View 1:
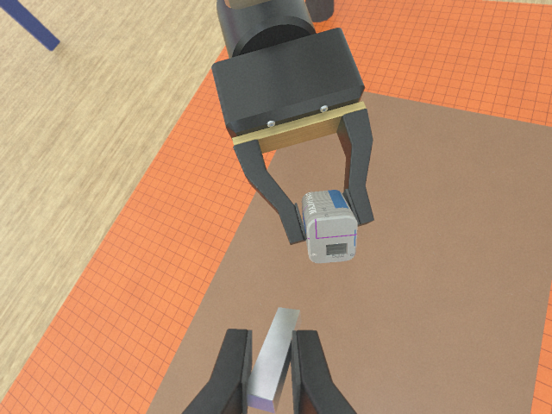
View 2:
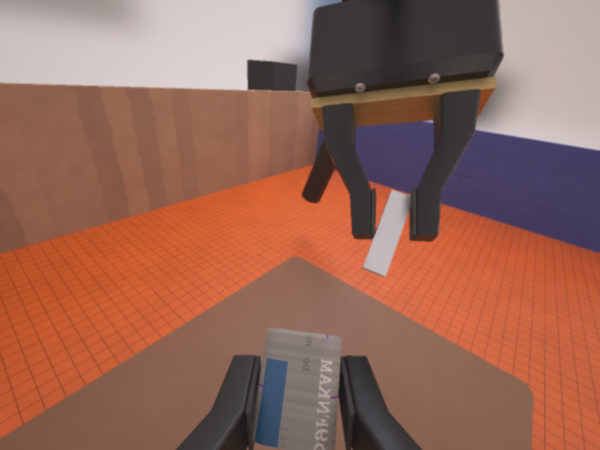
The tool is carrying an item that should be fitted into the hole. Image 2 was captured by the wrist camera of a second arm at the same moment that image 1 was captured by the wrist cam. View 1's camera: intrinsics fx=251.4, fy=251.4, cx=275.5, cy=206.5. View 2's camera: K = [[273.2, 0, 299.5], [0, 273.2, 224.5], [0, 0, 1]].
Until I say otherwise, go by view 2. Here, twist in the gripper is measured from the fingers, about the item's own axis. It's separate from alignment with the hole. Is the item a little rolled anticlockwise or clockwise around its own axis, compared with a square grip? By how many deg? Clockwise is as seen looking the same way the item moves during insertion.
10° anticlockwise

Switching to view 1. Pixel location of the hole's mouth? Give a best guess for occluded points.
(336, 249)

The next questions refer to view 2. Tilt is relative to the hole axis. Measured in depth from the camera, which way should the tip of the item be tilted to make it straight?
Toward the camera

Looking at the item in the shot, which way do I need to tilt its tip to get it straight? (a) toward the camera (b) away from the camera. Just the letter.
a

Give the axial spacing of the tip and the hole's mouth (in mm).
30

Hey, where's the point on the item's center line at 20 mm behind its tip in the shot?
(387, 234)

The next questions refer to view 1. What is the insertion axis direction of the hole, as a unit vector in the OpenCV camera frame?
[0.00, -0.48, 0.88]

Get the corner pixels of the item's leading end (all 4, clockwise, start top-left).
(278, 306), (300, 309), (301, 321), (280, 318)

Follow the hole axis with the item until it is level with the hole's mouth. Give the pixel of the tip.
(287, 270)

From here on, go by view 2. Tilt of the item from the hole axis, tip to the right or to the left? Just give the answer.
left

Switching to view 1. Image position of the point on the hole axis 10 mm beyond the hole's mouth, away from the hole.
(340, 261)

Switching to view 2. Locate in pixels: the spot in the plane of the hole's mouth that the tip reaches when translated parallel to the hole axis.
(371, 340)

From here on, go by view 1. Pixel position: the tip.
(290, 314)

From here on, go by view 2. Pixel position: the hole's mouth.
(303, 331)

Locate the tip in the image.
(373, 272)

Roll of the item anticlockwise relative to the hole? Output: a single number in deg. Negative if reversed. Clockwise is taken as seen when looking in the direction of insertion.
3

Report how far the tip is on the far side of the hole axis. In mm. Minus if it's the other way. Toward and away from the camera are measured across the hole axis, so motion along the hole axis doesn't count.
12

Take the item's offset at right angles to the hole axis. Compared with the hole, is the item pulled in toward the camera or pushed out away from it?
Pushed out

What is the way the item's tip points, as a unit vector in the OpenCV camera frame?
[-0.39, 0.91, -0.17]

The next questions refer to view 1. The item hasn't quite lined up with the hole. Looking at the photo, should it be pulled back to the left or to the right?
It should be pulled back to the right.

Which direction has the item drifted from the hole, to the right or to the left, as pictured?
It has drifted to the left.

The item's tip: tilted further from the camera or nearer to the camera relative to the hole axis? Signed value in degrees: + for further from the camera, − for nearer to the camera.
10

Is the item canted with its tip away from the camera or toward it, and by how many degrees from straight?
Tip away from the camera, 10°
